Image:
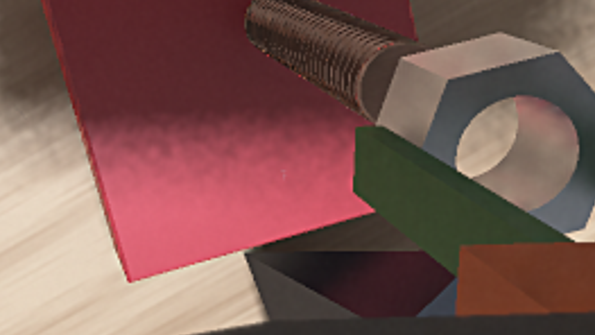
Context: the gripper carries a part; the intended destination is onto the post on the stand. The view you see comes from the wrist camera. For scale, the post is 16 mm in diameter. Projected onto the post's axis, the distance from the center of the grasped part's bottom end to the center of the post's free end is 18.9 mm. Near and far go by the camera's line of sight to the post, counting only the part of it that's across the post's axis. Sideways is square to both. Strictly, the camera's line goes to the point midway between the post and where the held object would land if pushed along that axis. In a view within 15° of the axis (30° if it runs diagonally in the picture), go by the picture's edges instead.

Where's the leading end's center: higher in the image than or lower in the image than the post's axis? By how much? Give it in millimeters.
1.2 mm lower

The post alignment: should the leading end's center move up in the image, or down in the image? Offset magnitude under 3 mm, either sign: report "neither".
neither

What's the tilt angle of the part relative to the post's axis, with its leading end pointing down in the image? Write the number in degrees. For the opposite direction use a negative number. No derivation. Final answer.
0

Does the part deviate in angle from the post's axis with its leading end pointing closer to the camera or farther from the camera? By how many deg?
0°

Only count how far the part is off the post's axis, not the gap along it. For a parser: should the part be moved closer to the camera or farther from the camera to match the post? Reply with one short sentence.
It should be moved closer to the camera.

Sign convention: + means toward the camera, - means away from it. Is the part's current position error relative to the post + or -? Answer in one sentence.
The error is -.

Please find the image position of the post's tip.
[403, 86]

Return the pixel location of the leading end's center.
[462, 126]

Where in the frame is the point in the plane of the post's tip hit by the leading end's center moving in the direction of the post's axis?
[402, 94]

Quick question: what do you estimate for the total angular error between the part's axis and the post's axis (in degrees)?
0

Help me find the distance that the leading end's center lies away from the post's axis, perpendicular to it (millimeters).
1.3
